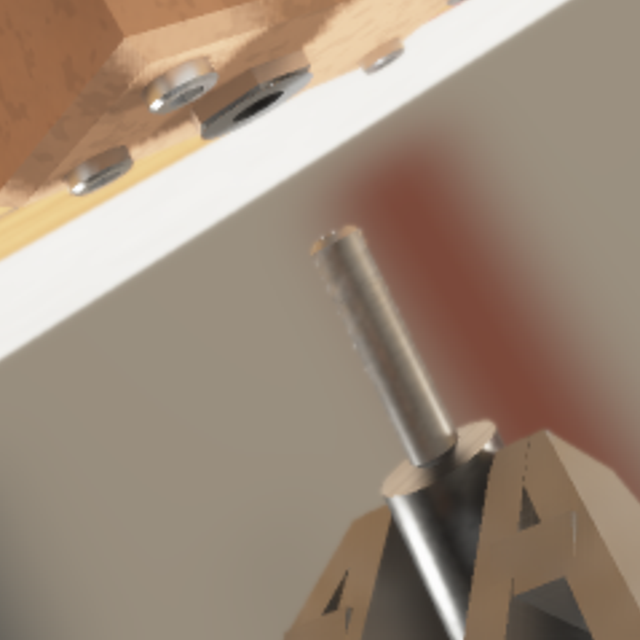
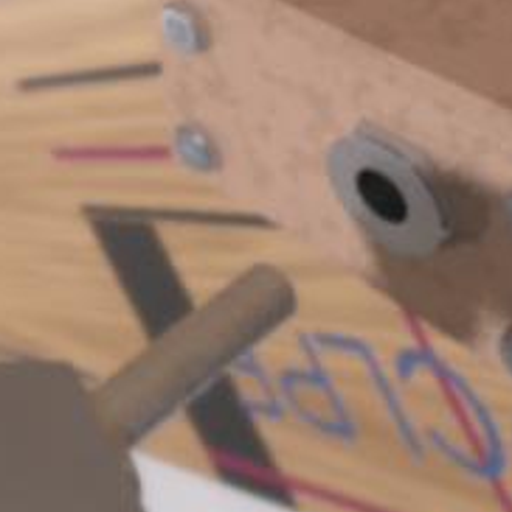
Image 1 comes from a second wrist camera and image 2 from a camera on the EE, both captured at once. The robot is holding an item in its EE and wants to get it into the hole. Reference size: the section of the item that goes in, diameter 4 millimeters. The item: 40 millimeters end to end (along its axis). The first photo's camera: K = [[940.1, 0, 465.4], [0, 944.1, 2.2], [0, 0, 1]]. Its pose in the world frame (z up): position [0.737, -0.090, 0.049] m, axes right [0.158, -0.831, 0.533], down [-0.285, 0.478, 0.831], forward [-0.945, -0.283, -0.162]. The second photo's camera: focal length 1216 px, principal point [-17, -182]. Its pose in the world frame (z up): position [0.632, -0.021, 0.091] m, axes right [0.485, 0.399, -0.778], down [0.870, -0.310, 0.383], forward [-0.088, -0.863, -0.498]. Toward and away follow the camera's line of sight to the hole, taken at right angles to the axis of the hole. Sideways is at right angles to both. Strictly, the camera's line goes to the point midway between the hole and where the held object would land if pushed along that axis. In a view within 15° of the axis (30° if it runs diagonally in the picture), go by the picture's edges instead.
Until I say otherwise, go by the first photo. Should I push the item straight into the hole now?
Not yet. Tilt the item's tail end 4.5 degrees right and 3.5 degrees towards the camera, pivoting on its tip. Then guide it straight in.
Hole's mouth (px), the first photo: [258, 106]
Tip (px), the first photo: [331, 234]
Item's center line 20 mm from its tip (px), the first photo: [450, 483]
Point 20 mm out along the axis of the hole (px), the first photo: [391, 334]
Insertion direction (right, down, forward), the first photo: [-0.53, -0.83, 0.16]
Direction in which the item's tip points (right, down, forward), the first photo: [-0.46, -0.88, 0.12]
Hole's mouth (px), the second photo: [381, 195]
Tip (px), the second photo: [278, 285]
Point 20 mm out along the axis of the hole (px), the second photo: [189, 362]
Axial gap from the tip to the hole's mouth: 11.4 mm
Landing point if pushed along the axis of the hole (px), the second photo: [382, 195]
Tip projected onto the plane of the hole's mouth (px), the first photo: [257, 106]
